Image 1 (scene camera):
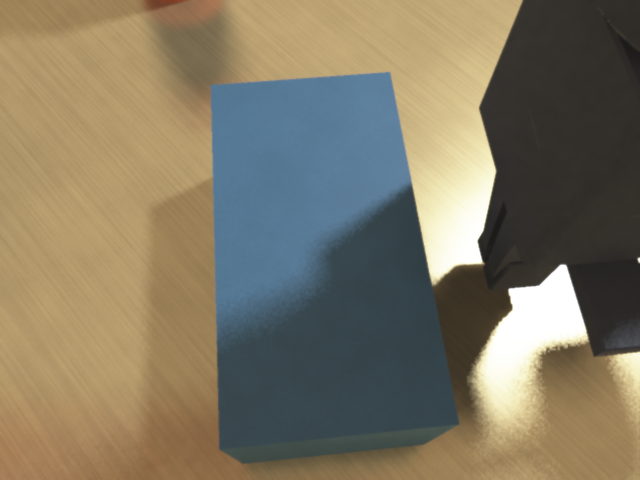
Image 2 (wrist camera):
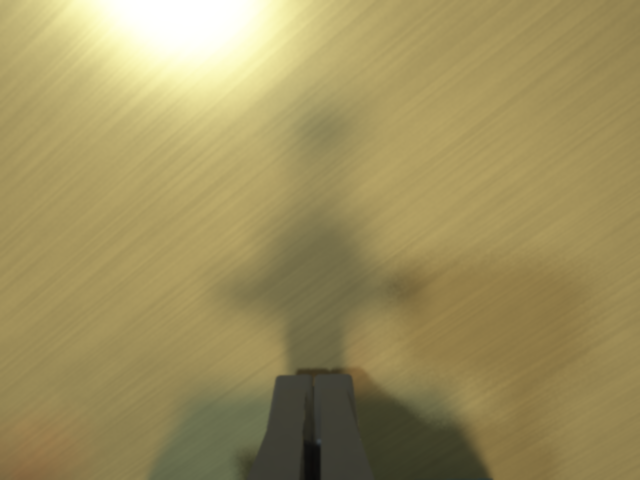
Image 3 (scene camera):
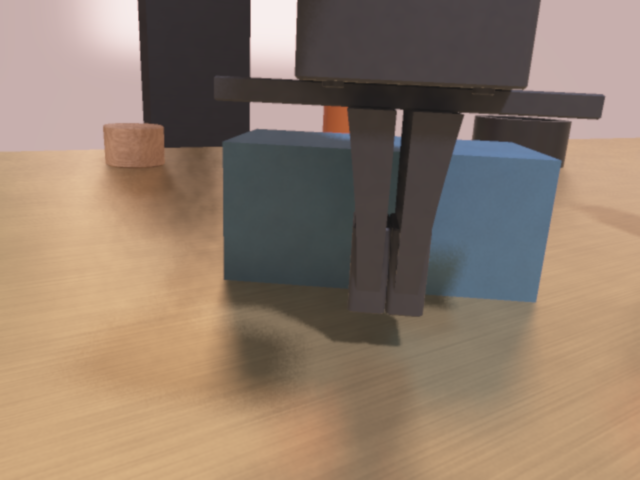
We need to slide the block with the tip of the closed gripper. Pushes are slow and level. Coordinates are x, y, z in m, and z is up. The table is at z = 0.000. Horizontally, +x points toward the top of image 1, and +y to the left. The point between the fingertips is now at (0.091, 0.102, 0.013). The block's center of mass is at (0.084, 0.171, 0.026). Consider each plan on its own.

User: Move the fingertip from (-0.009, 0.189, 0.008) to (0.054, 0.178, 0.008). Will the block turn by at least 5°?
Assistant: No.

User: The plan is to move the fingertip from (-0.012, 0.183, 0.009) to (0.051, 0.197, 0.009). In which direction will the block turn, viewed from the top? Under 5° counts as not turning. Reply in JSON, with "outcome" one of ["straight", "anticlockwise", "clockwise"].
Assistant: {"outcome": "clockwise"}

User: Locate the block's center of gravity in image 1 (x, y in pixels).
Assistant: (317, 265)

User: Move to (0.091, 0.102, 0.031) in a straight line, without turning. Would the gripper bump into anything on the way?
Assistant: No.

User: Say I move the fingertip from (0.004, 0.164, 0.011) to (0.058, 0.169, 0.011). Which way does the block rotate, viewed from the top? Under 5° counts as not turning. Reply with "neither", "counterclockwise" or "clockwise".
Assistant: neither

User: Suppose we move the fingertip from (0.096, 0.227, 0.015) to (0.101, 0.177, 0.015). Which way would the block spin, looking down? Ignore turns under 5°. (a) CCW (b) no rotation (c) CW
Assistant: c

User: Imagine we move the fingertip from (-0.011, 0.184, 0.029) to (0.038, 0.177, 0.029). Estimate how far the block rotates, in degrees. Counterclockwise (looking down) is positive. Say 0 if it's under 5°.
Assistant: 0

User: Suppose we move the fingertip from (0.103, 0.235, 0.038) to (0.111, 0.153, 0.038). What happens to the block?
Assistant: It slides, and turns clockwise by about 45° (seen from above).

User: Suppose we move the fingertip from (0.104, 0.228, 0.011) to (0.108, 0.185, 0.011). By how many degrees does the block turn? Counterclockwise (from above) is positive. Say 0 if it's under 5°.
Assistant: -20

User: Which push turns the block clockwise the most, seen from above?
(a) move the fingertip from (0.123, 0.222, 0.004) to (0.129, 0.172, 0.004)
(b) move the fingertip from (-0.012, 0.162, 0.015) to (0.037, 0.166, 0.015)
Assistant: (a)

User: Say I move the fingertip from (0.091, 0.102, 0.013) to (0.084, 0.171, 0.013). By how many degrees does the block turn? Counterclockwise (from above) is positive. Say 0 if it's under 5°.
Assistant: 0

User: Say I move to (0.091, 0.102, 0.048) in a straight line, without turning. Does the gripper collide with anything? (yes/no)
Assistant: no

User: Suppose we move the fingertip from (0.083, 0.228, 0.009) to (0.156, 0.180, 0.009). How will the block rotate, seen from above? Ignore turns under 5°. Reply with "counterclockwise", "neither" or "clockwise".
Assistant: clockwise
